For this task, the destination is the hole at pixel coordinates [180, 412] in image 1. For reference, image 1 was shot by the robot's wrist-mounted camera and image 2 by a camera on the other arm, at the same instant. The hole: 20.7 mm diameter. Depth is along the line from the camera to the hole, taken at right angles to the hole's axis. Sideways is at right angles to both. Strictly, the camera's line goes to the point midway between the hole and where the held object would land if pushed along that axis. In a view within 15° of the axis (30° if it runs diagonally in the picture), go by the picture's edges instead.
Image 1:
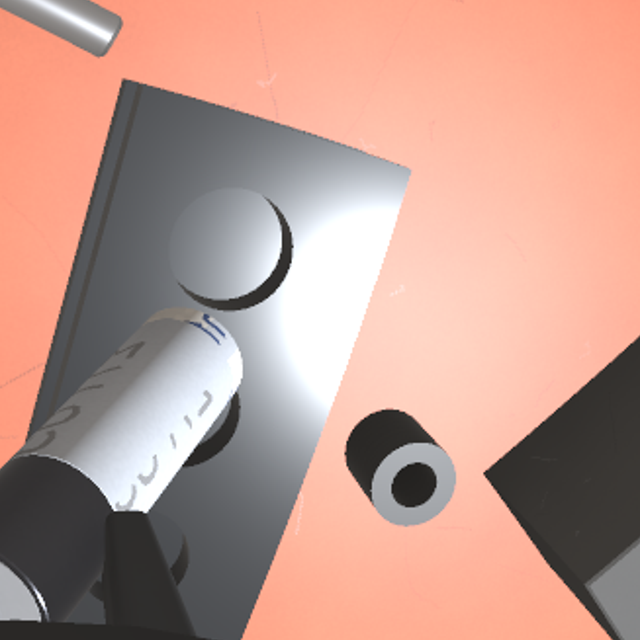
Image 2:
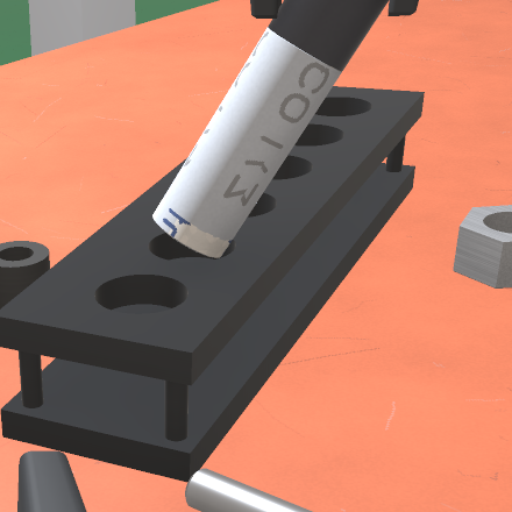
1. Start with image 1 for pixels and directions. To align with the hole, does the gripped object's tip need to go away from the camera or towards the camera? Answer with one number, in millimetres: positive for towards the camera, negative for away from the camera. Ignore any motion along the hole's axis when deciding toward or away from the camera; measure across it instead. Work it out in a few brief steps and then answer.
Image 1: leading end at (189, 358), hole at (180, 412)
Image 2: leading end at (186, 236), hole at (191, 245)
Let g be the gap along the axis, d the offset away from image 1's camera, and s the offset to the right in image 1
s ≈ 5.0 mm
In image 1 it looks -7.4 mm out along the axis: 0.38 g + 0.92 d - 0.03 s = -7.4
In image 2 it looks 1.9 mm out along the axis: 0.92 g + 0.37 d - 0.12 s = 1.9
Solving: g = 7.1 mm, d = -10.8 mm
=> -10.8
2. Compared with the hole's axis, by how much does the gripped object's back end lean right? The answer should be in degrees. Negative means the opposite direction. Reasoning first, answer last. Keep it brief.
Leading end at (189, 358)
50 mm back along its center line: (40, 532)
If it were straight, that would be at (255, 489)
The difference has a component of 218.4 px left
At about 8.32 px/mm, that's 218.4 / 8.32 = 26.2 mm
Its back end leans asin(26.2 / 50) = 32° that way, so its leading end points right
=> -32
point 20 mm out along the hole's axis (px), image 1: (200, 458)
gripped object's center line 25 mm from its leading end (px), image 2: (247, 139)
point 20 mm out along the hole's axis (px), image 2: (193, 163)
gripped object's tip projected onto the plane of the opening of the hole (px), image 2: (185, 265)
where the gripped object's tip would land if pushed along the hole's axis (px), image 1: (182, 345)
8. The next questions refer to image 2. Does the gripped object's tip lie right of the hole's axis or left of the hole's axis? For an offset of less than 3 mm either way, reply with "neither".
neither
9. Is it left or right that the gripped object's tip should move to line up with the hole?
right
